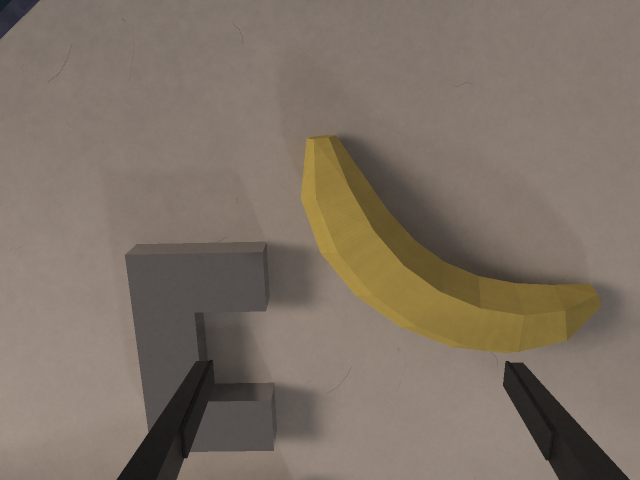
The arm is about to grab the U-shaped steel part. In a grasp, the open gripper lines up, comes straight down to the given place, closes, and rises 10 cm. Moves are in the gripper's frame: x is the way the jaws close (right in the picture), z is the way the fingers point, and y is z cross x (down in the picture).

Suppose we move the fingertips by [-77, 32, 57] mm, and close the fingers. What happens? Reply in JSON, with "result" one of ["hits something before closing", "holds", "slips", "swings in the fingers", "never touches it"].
{"result": "never touches it"}
